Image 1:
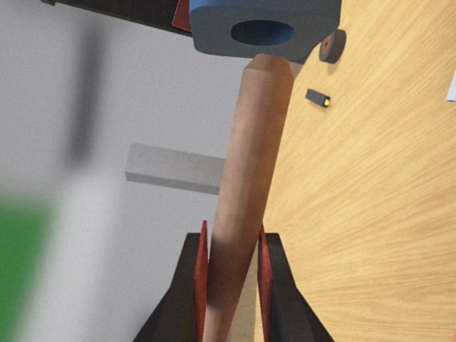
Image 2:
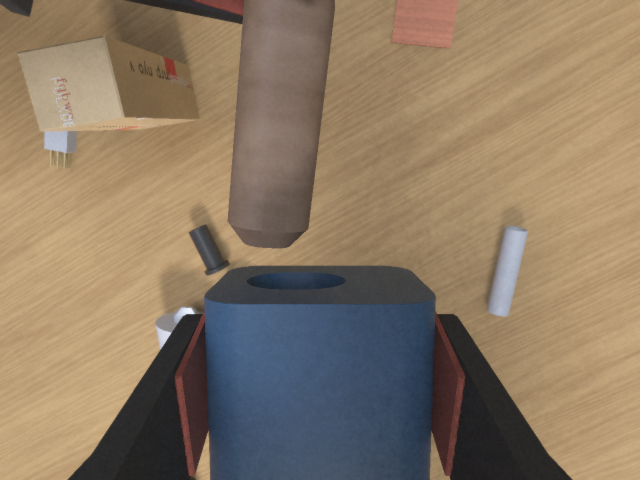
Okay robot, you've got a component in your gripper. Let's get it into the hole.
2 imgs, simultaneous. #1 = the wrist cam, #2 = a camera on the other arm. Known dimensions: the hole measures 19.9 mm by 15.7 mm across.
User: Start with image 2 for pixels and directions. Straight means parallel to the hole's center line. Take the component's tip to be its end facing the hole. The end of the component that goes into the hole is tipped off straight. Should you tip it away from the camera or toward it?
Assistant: toward

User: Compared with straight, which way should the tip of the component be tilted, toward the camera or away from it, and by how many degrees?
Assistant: Toward the camera, 8°

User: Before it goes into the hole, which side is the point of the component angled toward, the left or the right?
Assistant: It's angled toward the left.

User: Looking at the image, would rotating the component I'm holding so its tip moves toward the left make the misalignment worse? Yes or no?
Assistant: Yes

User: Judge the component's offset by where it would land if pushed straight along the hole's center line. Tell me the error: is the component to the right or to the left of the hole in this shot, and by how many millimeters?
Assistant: To the left, 6 millimeters

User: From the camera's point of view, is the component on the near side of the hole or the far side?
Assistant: The far side.
